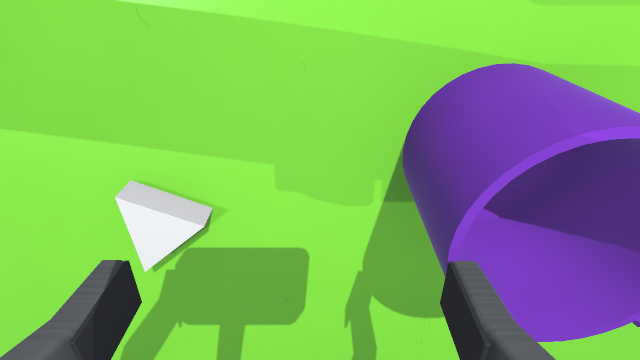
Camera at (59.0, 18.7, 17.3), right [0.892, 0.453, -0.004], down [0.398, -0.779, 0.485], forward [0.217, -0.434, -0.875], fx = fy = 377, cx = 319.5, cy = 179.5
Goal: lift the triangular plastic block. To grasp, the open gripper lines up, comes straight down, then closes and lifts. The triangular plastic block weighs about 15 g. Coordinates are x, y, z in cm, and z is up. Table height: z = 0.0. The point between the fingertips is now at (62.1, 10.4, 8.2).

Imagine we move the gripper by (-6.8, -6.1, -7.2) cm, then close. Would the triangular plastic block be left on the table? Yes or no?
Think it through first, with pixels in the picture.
Open fingertips: (38, 215) and (229, 216)
Their height above the table: 1.0 cm
Way in: clear.
The fingers overlap it by 0.7 cm from their tips.
Width at the pads: 4.1 cm
Once gripped, the pads press on it about 5° from head-on.
Weight: about 15 g
Center of mass: (161, 223), 0.7 cm horizontally from the middle of where it's gripped
The pads can hold that.
Answer: No
